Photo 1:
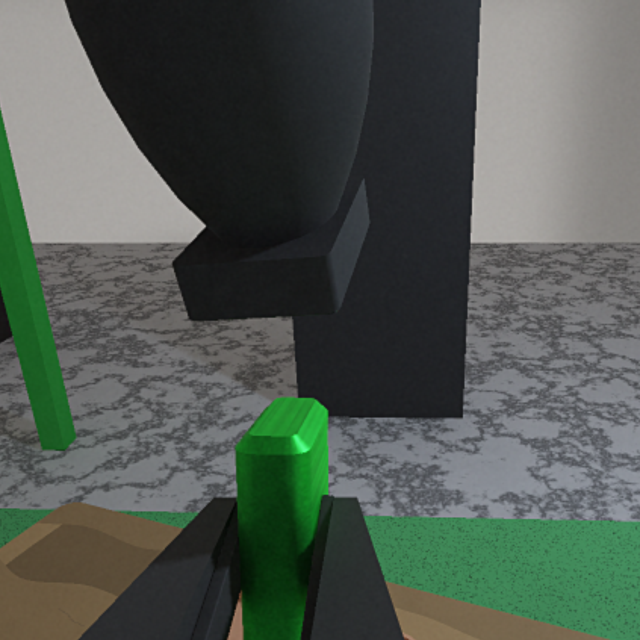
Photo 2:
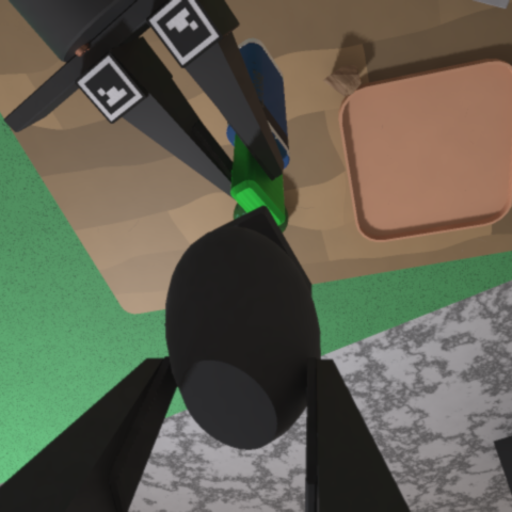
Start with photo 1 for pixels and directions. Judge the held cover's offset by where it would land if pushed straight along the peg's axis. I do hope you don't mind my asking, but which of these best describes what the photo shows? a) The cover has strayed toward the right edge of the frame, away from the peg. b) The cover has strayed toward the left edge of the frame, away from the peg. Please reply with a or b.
a
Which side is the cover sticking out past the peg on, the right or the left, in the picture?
right
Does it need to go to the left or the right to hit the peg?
left
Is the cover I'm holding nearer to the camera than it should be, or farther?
It's farther than it should be.
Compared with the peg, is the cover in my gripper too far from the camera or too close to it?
It's too far from the camera.
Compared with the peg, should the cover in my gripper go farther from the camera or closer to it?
It should go closer to the camera.
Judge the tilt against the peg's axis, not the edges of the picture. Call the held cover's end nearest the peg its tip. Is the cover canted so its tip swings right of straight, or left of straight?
Right
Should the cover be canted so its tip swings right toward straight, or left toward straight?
Left
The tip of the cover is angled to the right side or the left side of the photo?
It is angled to the right side.
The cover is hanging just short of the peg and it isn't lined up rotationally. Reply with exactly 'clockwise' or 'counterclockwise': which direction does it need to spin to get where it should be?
counterclockwise
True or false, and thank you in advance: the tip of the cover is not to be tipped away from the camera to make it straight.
True
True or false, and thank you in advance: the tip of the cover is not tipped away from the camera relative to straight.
False
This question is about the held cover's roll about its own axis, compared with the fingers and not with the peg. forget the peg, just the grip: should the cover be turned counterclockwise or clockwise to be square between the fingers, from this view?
clockwise
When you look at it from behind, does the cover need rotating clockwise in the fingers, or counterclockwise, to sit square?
clockwise
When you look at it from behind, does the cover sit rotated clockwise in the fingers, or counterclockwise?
counterclockwise
